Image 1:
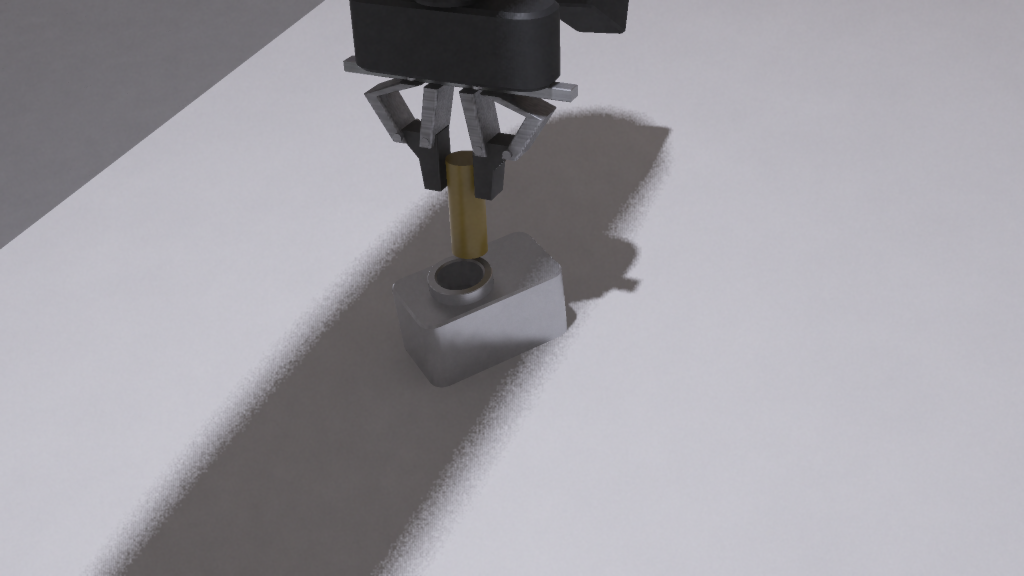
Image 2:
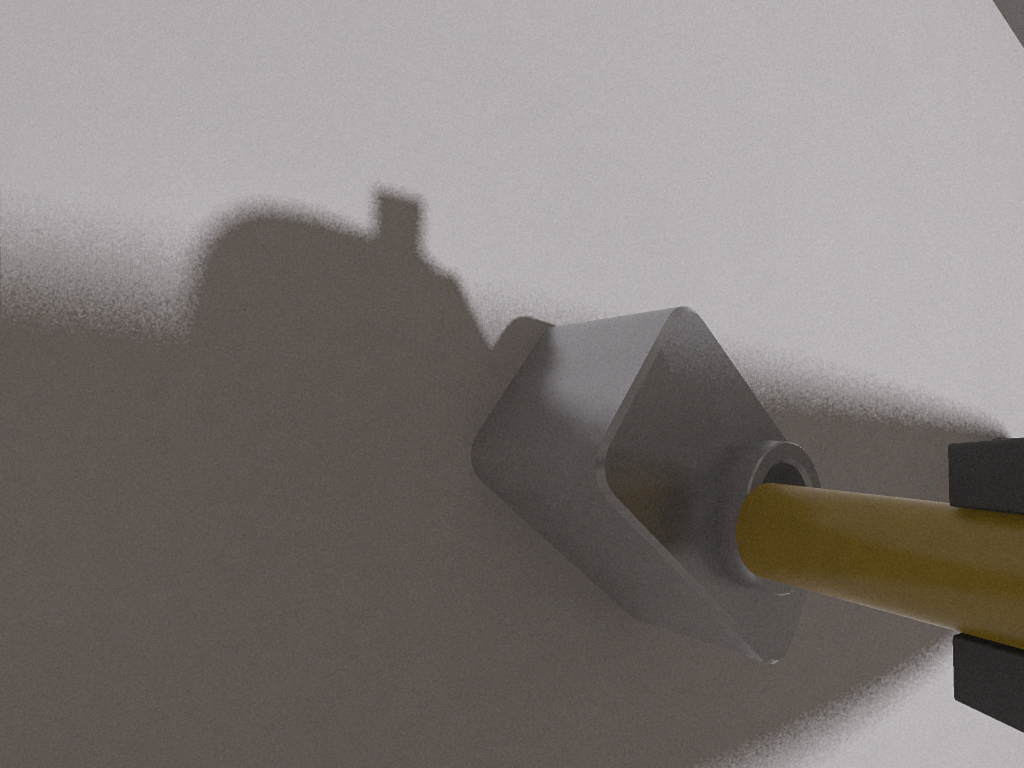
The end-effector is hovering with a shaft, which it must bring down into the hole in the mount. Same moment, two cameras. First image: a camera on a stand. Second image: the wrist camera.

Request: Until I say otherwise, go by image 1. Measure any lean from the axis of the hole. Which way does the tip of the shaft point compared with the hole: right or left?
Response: Left

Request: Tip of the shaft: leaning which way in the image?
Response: Left

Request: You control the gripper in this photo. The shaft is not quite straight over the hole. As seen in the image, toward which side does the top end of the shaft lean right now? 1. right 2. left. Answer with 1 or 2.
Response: 1

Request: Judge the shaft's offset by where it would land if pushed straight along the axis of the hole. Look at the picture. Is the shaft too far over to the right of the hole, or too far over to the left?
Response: right

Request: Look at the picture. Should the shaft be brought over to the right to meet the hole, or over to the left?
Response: left

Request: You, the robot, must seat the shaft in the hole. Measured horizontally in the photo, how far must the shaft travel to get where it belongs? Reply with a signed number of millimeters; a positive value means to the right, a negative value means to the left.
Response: -7.0 mm

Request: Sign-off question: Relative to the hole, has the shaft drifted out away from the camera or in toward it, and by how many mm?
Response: Out away from the camera, 12.9 mm

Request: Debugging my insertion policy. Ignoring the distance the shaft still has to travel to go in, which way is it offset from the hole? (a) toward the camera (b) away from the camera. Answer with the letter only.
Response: b

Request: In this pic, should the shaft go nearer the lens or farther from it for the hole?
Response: Nearer

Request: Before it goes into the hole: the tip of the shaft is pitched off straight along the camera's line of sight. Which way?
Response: Toward the lens
